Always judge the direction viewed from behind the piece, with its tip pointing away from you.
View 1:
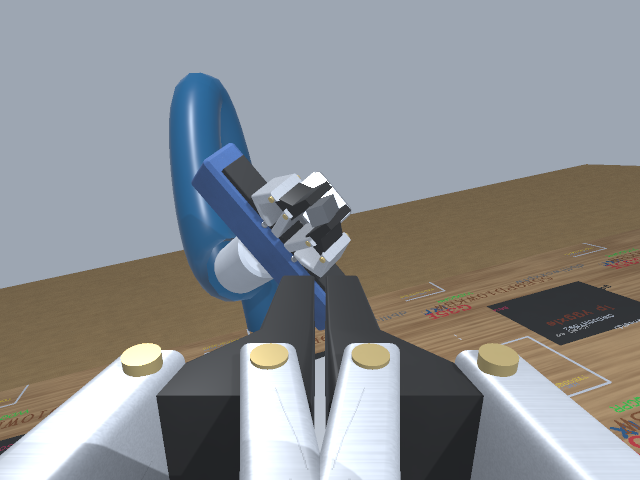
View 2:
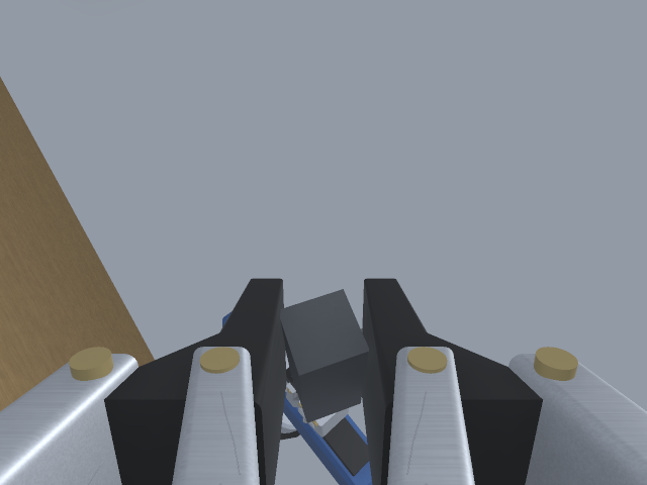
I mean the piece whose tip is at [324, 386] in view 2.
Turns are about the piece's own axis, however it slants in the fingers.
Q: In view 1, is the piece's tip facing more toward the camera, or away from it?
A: Toward

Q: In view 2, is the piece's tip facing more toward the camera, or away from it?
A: Away

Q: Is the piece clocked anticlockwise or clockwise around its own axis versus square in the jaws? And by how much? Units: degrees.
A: 20° anticlockwise
